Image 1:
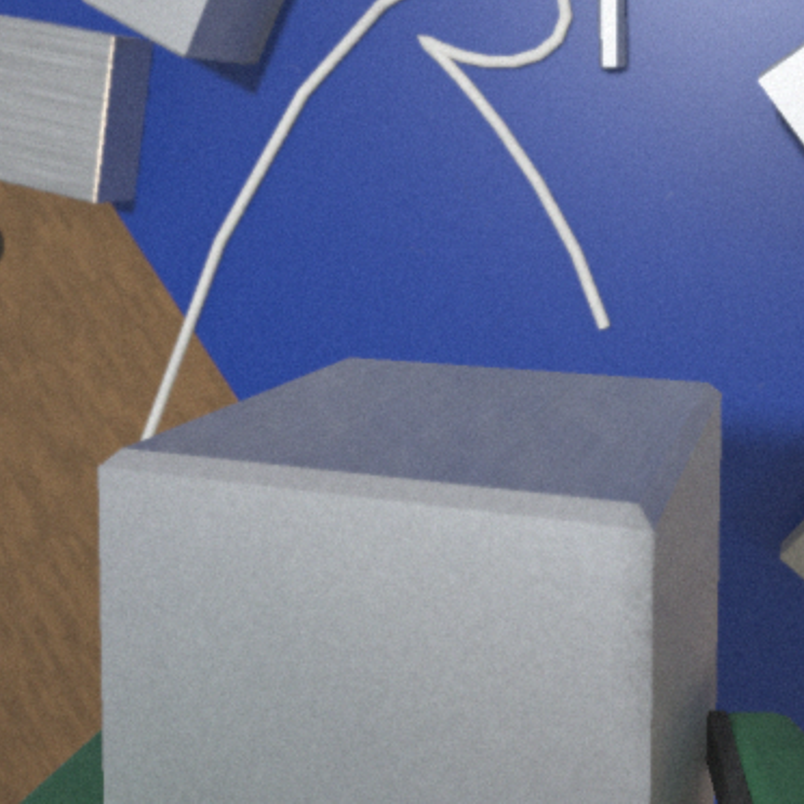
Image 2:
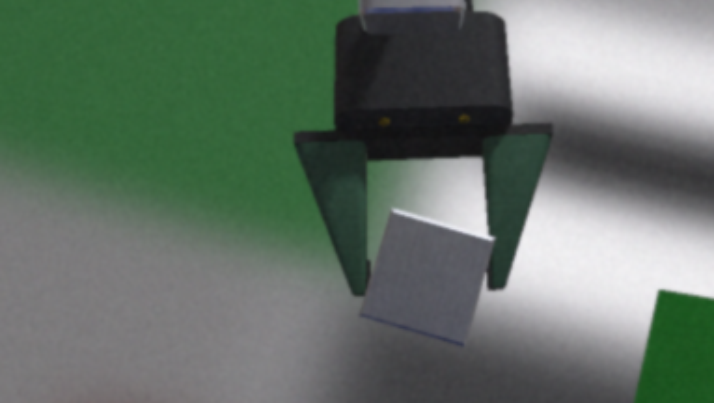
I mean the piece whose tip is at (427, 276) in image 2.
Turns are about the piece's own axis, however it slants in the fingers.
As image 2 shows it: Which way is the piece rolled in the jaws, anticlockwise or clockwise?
Clockwise

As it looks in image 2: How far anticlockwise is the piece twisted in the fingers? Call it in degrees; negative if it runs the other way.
-18

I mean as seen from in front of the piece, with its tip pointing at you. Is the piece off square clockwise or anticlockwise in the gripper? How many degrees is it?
18 deg clockwise

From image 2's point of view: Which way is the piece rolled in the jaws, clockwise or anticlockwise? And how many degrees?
18 deg clockwise
